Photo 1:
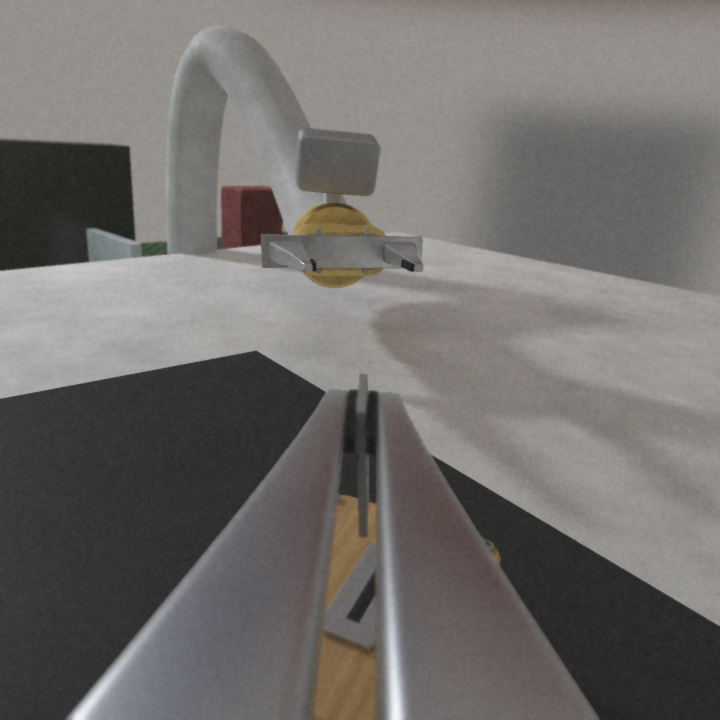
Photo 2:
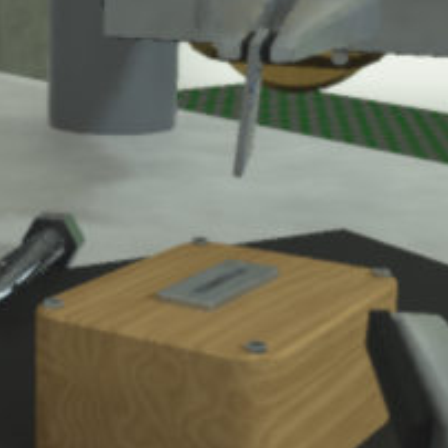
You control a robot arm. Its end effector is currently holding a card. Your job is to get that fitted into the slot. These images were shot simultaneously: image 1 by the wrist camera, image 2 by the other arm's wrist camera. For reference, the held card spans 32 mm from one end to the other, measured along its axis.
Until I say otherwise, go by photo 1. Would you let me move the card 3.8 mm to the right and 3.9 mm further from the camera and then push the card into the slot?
No. Tilt the card's back end 5 degrees to the right, pivoting on its lower end. Roll it 22 degrees clockwise, as seen from its back end. Then make that move, and guide it straight in.
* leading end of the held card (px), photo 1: x=364, y=509
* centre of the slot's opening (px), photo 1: x=371, y=588
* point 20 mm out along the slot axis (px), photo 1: x=377, y=528
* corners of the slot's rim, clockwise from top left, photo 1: x=381, y=558, x=393, y=562, x=359, y=622, x=345, y=617
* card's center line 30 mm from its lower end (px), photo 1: x=362, y=399
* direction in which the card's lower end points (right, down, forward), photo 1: [0.02, 0.95, 0.32]
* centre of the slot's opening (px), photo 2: x=220, y=279
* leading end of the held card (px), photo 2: x=242, y=165
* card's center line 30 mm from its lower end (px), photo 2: x=258, y=43
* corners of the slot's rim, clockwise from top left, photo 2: x=187, y=290, x=237, y=266, x=250, y=269, x=201, y=293
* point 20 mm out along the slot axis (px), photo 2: x=223, y=200
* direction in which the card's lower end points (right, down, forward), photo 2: [-0.10, 0.95, 0.29]
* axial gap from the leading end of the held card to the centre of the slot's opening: 28.2 mm
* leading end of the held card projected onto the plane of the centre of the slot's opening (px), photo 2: x=237, y=276
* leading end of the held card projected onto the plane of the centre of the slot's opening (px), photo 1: x=356, y=596
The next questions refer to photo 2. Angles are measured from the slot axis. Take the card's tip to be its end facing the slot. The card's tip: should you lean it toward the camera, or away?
toward
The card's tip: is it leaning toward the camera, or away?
away
